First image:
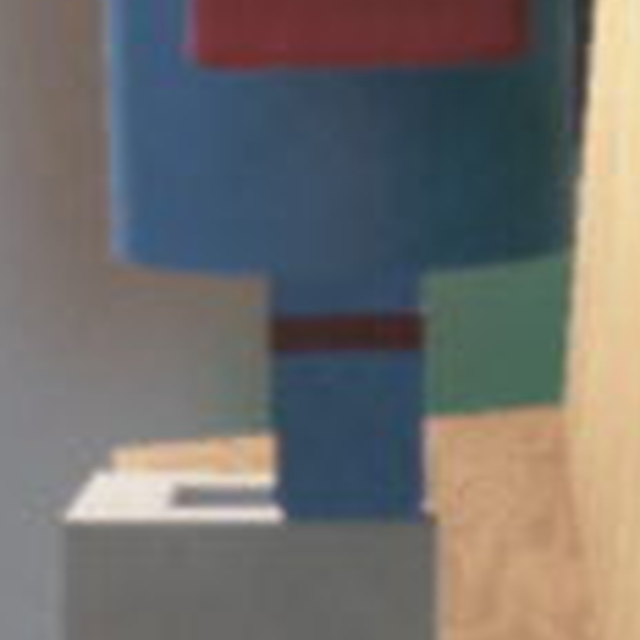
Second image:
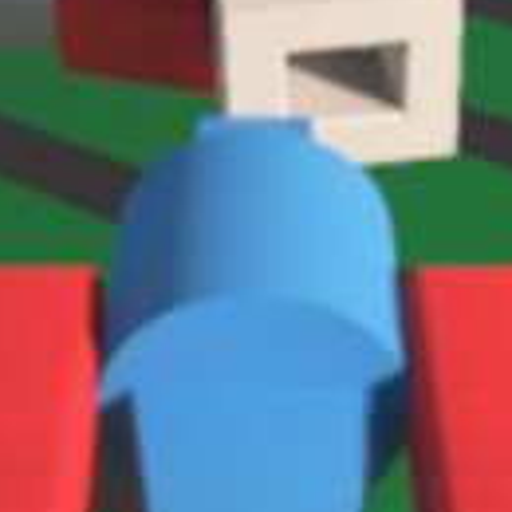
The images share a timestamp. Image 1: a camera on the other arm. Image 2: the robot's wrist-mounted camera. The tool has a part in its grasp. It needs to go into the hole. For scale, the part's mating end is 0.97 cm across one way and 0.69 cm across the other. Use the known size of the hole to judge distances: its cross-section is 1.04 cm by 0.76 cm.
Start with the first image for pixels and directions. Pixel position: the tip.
[349, 498]

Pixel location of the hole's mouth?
[251, 495]

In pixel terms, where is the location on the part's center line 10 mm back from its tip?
[344, 292]

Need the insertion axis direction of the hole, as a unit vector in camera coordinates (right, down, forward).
[0.00, 1.00, 0.02]

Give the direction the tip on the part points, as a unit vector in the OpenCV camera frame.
[0.03, 0.99, 0.15]

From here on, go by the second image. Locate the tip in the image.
[255, 144]

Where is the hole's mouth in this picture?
[344, 86]

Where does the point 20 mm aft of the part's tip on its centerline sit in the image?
[254, 310]

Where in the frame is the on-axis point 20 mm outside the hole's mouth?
[393, 248]

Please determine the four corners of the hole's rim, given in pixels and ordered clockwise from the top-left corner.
[284, 56], [403, 44], [402, 115], [285, 127]

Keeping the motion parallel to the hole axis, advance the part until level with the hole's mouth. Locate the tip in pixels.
[254, 138]

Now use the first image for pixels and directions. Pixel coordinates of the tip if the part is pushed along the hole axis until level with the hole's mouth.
[348, 515]

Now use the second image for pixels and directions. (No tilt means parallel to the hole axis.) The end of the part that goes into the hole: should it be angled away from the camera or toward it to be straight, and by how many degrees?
Toward the camera, 3.3°

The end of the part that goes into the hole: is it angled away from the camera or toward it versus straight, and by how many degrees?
Away from the camera, 3.3°

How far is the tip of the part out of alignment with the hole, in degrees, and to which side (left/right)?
6.8 degrees, right

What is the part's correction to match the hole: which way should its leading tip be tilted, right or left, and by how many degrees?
Left, 6.8 degrees

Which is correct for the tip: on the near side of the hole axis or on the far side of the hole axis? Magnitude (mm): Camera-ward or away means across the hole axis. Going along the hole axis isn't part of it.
3.1 mm to the far side

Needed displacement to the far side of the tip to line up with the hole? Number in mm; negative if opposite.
-3.1

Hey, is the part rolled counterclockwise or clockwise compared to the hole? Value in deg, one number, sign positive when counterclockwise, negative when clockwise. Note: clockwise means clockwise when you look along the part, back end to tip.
-2.0

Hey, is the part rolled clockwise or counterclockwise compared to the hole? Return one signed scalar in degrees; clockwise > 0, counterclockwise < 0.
2.0
